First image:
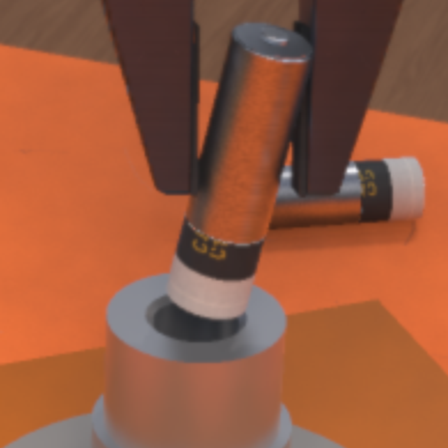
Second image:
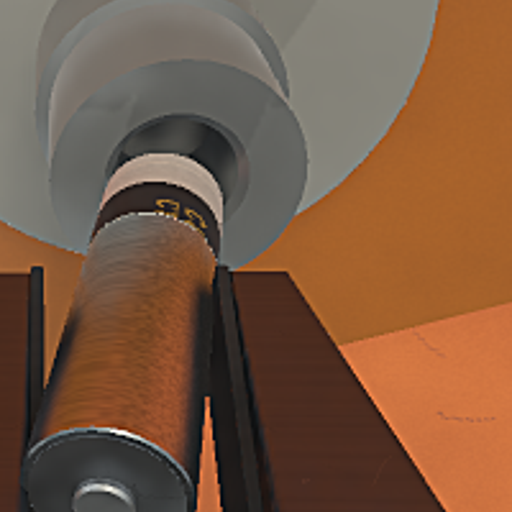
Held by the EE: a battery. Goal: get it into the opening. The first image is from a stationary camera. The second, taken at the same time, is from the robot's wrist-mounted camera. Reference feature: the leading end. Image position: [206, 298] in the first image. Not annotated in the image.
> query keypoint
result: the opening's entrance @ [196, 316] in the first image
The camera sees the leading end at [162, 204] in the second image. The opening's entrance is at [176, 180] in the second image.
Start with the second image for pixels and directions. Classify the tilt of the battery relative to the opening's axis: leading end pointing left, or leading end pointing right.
right
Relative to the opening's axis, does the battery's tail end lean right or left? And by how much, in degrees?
10 deg left
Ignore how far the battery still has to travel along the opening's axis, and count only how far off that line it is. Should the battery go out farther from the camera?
No
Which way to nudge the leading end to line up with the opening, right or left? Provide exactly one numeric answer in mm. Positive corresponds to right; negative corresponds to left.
2.2
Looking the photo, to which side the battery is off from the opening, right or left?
Left
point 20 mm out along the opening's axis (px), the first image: [200, 213]
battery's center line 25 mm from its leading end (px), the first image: [239, 172]
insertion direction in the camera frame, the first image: [-0.02, 0.92, 0.38]
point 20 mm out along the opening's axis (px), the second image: [197, 267]
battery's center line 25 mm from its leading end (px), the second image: [139, 321]
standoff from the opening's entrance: 2.3 mm
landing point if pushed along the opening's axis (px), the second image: [160, 195]
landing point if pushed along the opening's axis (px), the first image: [205, 309]
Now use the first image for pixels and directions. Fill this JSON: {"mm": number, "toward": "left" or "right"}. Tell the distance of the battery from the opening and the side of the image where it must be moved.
{"mm": 1.6, "toward": "left"}
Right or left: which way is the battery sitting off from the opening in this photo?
right
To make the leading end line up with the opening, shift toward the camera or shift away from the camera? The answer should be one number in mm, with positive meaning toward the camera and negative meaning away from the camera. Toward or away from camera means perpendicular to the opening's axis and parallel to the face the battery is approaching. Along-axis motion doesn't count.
2.3
